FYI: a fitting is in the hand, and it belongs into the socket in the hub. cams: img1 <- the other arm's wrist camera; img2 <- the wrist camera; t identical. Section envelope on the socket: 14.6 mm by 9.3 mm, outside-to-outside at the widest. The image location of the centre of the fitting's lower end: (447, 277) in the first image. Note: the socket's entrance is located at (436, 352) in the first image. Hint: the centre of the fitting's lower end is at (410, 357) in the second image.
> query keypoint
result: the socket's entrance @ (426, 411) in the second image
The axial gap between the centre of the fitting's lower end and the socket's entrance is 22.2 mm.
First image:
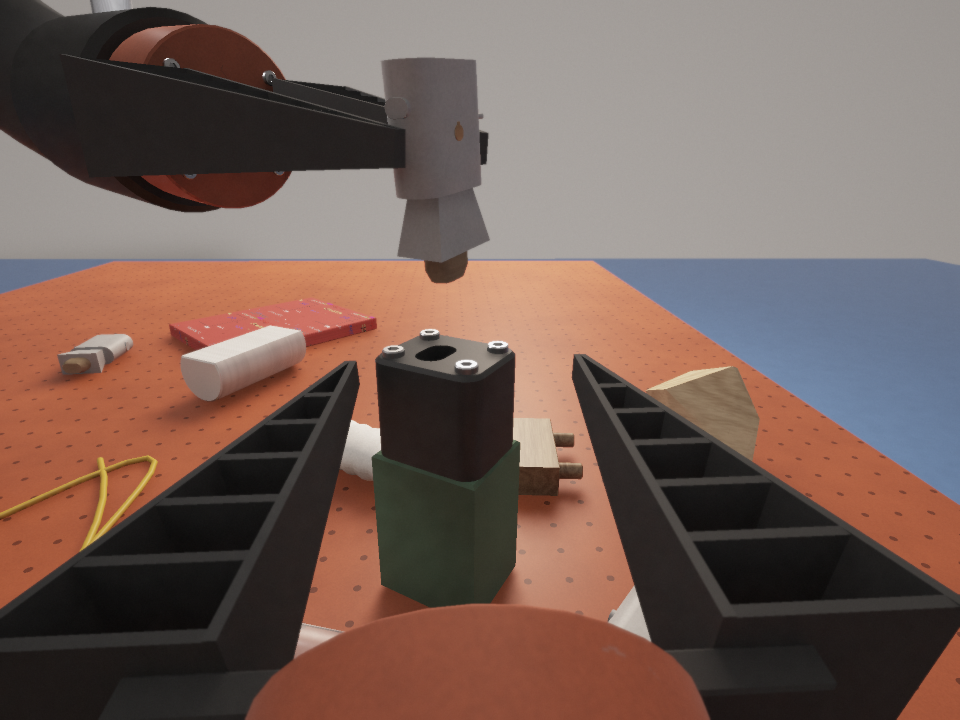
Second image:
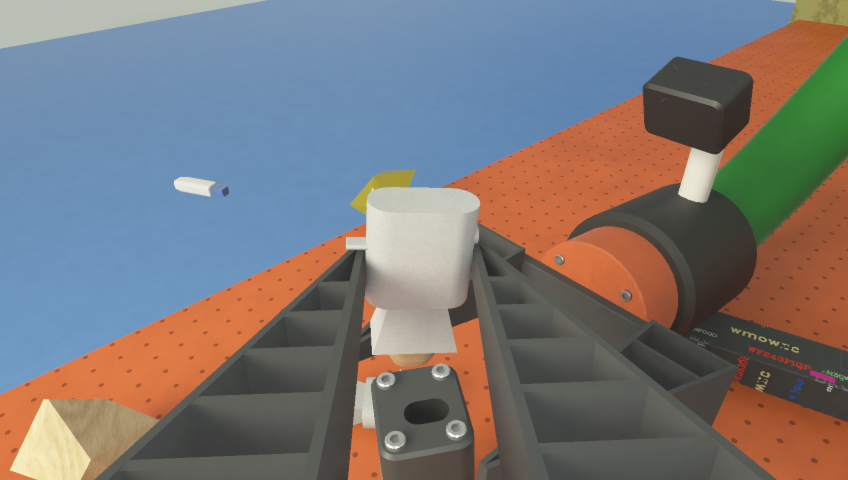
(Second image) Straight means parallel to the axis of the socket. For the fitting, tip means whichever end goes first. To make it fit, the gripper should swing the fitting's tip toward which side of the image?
Right

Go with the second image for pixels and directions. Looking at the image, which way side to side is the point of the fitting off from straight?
Left

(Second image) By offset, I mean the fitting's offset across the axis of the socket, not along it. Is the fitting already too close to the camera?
No

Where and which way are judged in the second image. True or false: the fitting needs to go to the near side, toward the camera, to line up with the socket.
True

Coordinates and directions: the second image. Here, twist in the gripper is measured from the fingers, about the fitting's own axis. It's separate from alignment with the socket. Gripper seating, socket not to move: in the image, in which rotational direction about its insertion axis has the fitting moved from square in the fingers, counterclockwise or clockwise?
Counterclockwise

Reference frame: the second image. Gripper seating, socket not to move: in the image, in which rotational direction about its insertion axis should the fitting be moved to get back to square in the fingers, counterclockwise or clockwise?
Clockwise

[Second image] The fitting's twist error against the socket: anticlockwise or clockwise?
The twist error is clockwise.

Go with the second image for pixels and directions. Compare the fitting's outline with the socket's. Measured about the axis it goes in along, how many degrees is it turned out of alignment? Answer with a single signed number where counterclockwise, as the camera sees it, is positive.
-3 degrees

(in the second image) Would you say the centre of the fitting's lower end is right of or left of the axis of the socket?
Left

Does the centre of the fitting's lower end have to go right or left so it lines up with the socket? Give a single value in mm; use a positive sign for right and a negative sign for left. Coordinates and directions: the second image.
4

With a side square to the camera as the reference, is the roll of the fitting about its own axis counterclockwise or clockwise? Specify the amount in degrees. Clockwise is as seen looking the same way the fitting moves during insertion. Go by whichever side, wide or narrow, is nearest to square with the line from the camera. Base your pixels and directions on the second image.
9° counterclockwise
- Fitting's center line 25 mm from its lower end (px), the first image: (440, 185)
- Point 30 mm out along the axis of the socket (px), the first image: (433, 250)
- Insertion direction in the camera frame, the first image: [-0.01, 0.94, 0.35]
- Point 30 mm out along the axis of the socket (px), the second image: (421, 342)
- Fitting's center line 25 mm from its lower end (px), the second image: (416, 290)
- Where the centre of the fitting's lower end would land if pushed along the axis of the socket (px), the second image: (415, 407)
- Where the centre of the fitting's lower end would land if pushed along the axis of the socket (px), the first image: (448, 350)
